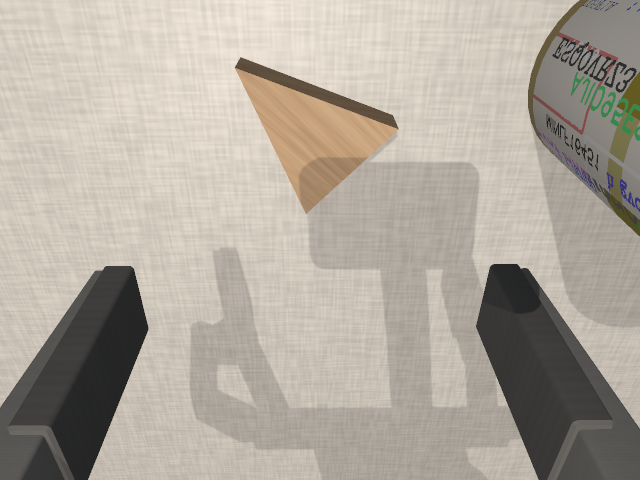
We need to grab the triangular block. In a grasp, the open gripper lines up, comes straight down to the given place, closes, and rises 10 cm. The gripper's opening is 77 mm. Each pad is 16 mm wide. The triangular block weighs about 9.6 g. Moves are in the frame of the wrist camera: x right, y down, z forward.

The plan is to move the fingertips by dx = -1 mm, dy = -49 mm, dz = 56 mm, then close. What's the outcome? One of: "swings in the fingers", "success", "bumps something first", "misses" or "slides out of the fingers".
success

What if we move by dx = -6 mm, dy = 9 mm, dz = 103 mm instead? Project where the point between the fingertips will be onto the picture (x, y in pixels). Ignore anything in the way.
(302, 291)

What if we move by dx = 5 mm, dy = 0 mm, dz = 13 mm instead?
(334, 291)
